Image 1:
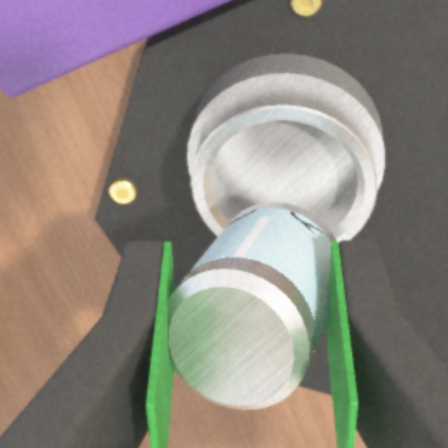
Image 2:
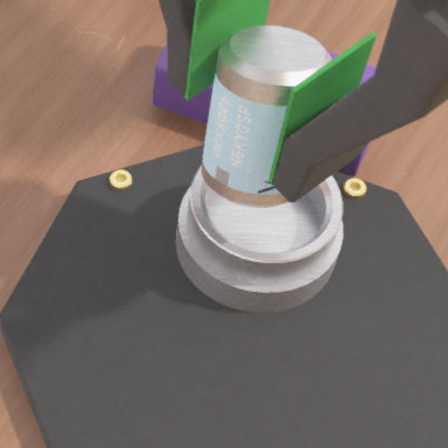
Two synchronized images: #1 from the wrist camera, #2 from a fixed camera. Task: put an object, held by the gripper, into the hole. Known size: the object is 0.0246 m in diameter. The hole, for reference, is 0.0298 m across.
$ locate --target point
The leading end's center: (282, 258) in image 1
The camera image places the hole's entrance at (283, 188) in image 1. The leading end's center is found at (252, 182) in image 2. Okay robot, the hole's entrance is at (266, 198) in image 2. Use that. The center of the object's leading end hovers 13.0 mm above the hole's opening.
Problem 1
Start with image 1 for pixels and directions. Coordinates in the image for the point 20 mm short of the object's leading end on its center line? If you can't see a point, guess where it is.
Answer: (254, 305)
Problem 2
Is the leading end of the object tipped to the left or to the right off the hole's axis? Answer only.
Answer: right
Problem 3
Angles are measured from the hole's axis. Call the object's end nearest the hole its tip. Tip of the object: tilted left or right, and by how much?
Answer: Right by 12°
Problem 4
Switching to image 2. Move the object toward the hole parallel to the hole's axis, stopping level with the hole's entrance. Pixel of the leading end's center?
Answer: (245, 215)
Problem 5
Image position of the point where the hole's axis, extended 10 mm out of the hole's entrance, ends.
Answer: (272, 173)
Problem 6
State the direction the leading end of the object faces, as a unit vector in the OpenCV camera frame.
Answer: [-0.07, 0.75, 0.65]
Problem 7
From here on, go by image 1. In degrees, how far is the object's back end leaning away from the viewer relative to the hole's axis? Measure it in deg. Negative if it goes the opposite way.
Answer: -13
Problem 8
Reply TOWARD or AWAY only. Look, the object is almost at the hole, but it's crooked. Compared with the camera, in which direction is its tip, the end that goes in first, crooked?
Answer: AWAY
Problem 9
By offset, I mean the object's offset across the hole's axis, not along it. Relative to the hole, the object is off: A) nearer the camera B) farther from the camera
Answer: B
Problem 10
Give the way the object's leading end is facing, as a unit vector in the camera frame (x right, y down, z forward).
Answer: [0.26, -0.25, 0.93]
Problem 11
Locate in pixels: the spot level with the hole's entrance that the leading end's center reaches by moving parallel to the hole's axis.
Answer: (285, 219)
